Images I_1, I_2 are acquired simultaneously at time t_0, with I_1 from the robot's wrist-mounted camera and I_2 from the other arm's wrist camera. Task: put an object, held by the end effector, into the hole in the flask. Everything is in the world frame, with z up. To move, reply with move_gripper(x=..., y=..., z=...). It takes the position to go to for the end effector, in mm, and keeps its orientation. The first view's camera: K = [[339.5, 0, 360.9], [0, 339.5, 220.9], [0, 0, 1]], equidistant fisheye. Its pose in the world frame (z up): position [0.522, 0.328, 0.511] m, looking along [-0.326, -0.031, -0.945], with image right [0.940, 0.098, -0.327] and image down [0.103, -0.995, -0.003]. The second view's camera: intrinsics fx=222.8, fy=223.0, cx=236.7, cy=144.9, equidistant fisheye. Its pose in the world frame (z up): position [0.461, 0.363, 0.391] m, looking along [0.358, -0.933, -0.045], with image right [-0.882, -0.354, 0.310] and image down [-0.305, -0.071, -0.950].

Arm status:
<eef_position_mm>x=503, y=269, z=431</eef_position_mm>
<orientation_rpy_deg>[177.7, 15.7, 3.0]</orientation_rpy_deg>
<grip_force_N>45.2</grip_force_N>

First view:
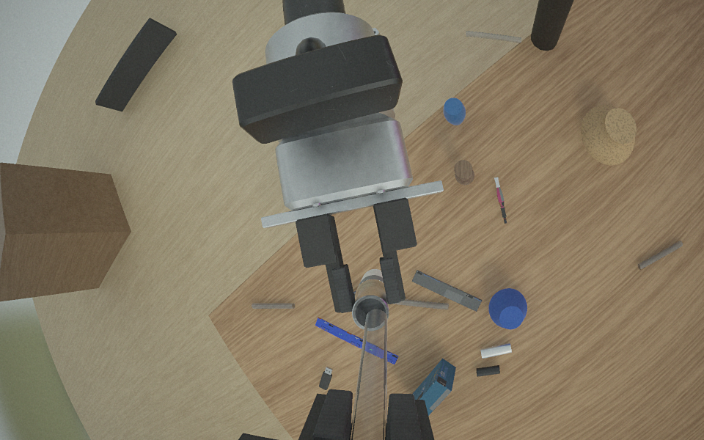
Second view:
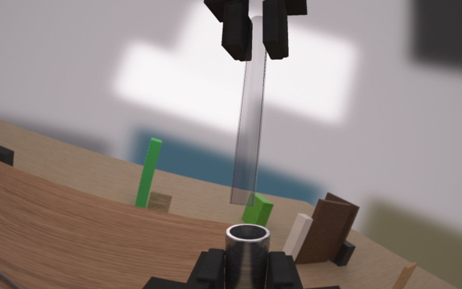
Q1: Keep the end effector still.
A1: move_gripper(x=503, y=269, z=431)

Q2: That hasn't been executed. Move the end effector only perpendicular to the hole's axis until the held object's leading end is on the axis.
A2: move_gripper(x=500, y=269, z=432)
